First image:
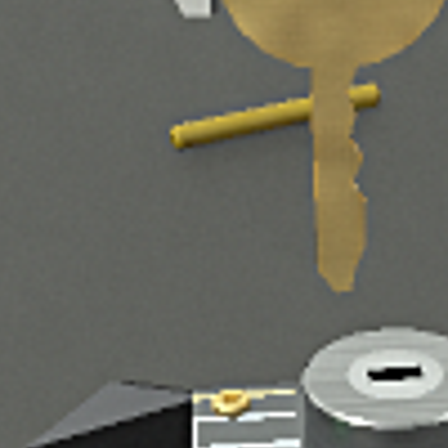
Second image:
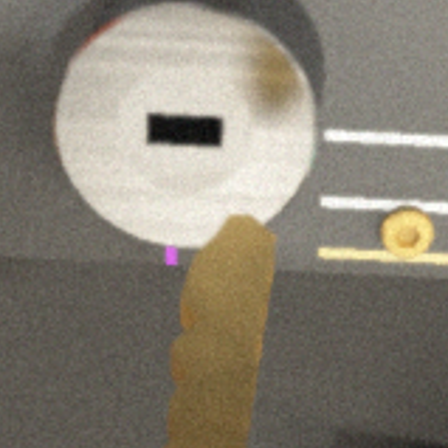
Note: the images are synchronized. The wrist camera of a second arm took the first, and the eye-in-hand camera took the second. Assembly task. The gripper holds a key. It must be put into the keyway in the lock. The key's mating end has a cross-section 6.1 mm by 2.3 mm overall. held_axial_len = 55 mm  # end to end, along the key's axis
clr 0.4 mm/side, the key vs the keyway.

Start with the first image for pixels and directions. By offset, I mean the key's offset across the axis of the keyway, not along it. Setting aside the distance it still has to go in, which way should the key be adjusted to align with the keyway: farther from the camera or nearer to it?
Nearer
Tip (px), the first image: [342, 287]
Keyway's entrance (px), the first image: [395, 374]
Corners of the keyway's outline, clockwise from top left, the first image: [367, 369], [420, 366], [423, 378], [369, 382]
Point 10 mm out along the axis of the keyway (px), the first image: [395, 305]
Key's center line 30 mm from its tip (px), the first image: [337, 54]
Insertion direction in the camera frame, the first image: [0.03, 0.83, 0.56]
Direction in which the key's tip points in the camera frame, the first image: [0.03, 0.83, 0.56]
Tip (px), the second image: [240, 227]
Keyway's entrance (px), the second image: [184, 130]
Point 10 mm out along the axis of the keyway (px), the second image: [165, 184]
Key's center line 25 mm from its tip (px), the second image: [194, 440]
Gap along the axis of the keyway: 11.5 mm
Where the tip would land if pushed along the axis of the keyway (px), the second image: [254, 160]
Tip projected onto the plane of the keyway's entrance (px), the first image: [344, 367]

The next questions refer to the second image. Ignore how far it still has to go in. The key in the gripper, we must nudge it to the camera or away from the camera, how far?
To the camera, 1.1 mm.

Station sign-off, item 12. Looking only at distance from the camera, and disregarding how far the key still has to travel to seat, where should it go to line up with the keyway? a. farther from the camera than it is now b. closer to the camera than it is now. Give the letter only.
b
